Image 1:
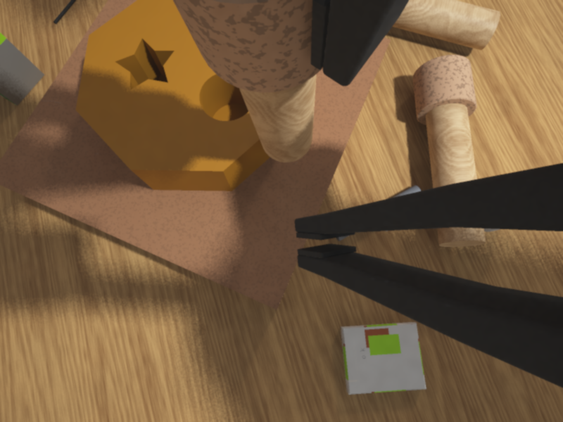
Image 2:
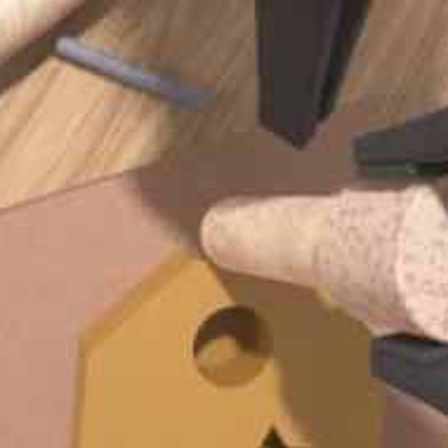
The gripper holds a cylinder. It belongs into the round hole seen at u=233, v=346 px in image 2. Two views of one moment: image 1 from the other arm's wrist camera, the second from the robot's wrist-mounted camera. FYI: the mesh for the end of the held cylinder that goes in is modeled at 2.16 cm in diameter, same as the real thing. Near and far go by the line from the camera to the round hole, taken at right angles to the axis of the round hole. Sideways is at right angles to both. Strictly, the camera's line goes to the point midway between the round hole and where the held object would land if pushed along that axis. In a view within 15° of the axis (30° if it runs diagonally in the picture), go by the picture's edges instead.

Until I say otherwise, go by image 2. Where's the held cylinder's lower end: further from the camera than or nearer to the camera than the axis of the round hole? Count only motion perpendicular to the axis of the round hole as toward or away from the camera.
nearer

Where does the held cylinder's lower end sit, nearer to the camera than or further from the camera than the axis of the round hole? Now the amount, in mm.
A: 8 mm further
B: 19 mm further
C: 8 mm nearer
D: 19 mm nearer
D

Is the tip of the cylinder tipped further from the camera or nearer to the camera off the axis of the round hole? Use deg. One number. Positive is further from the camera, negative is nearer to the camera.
-5.9

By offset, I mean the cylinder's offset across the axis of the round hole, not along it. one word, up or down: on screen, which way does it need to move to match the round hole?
down

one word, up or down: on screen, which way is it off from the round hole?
up

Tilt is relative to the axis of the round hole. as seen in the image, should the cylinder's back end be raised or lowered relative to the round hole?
it should be lowered.
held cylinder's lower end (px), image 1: [286, 137]
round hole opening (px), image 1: [227, 96]
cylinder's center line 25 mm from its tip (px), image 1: [282, 114]
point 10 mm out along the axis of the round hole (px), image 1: [223, 82]
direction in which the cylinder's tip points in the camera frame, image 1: [0.07, 0.12, 0.99]
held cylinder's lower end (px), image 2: [235, 233]
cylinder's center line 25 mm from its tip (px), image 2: [274, 237]
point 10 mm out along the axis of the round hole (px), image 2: [242, 354]
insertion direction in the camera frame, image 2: [-0.39, -0.03, 0.92]
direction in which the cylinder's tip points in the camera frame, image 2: [-0.51, 0.01, 0.86]
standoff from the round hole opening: 4 mm
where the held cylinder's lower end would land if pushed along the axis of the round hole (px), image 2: [231, 232]
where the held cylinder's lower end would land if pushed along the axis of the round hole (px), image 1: [286, 141]

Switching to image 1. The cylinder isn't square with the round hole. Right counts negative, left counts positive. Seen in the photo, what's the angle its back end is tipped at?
4.8°

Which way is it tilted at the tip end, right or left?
right
